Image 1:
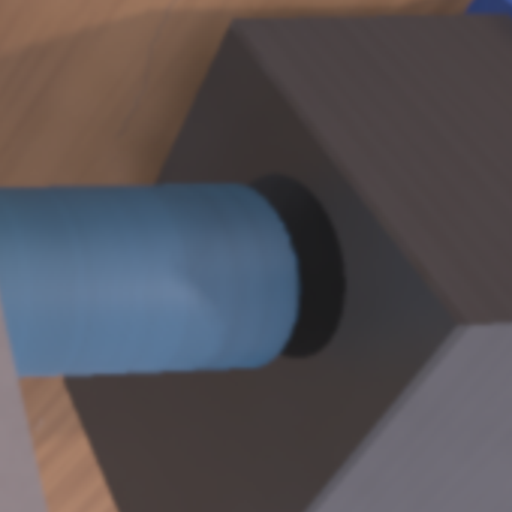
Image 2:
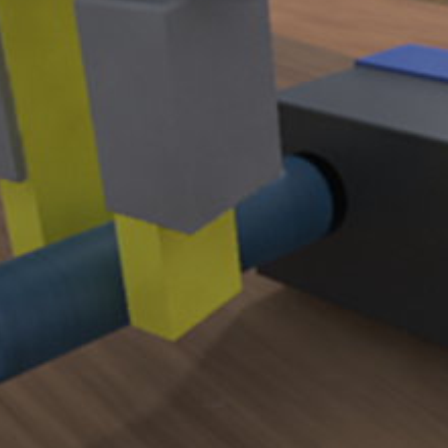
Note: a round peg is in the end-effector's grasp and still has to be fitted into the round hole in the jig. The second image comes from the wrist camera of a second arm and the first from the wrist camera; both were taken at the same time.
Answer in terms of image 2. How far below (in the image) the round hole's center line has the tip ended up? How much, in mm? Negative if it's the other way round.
0
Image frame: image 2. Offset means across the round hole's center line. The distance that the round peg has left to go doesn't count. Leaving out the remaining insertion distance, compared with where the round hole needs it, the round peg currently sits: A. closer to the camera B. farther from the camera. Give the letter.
A
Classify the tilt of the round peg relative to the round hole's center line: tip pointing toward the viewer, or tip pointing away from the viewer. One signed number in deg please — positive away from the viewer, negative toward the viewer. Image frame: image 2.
-2
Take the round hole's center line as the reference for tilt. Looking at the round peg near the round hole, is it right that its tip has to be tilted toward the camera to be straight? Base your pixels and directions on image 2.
No
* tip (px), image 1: (245, 273)
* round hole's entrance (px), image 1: (281, 265)
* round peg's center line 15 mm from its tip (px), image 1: (134, 277)
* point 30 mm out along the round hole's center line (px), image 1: (59, 278)
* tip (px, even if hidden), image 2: (298, 198)
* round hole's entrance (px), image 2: (310, 194)
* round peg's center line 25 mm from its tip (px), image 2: (231, 226)
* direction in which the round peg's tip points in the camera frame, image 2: [0.75, -0.27, 0.60]
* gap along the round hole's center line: 5 mm
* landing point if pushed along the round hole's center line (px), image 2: (311, 192)
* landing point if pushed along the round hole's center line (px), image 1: (283, 271)
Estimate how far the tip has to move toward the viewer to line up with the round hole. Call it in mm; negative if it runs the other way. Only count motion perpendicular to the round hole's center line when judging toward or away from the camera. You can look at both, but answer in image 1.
0
